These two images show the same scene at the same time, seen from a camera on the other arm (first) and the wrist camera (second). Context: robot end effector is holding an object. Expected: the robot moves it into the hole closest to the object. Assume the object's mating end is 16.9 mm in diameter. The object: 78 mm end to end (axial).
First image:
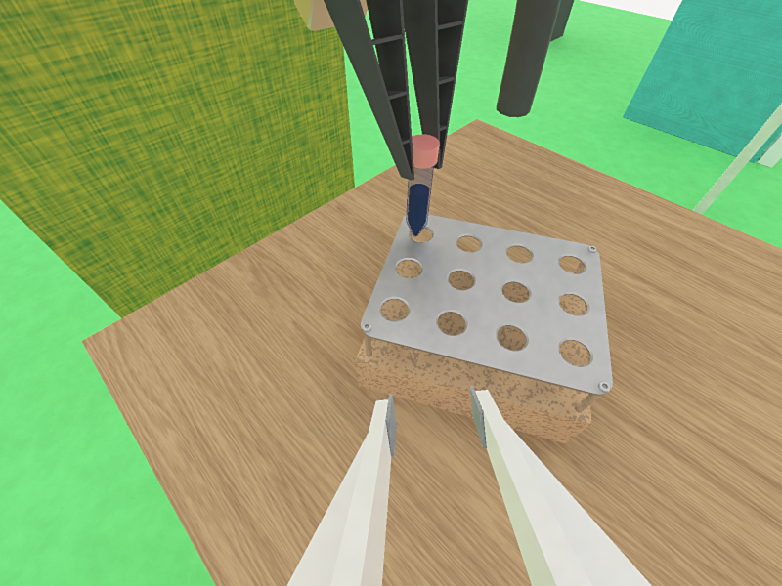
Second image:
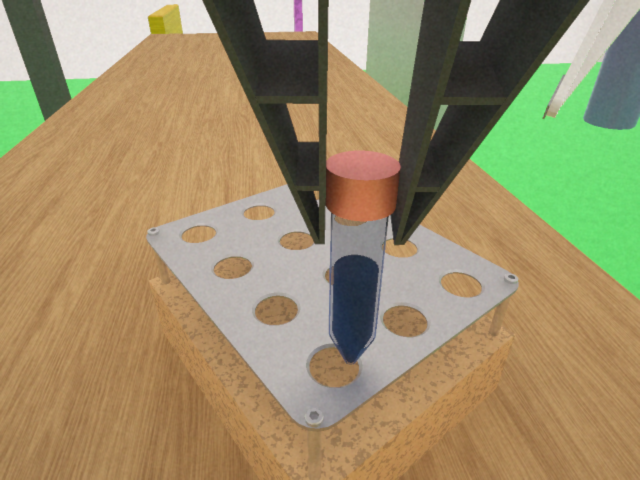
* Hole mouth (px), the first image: [420, 233]
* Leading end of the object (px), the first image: [415, 235]
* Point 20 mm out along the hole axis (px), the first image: [422, 213]
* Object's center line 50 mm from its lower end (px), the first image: [420, 181]
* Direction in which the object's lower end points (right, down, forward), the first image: [-0.01, 0.62, 0.78]
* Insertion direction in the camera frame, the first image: [-0.01, 0.62, 0.78]
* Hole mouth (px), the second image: [334, 364]
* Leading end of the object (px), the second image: [350, 360]
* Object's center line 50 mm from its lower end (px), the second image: [357, 250]
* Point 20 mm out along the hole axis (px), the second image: [335, 325]
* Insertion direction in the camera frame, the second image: [0.00, 0.84, 0.55]
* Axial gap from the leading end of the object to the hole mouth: 1.6 mm
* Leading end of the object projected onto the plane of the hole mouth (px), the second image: [350, 363]
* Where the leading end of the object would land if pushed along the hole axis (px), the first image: [415, 236]

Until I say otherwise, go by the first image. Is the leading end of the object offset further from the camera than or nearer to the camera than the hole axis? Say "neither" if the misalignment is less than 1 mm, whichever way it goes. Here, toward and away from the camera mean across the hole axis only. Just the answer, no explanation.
Nearer

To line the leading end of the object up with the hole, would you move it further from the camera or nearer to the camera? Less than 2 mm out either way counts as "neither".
Further

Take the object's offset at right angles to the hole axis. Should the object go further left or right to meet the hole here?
right

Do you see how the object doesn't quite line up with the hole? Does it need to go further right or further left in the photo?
It needs to go further right.

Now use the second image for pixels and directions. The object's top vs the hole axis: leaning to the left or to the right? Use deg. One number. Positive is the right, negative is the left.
0

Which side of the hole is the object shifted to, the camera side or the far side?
The far side, 1.1 mm.
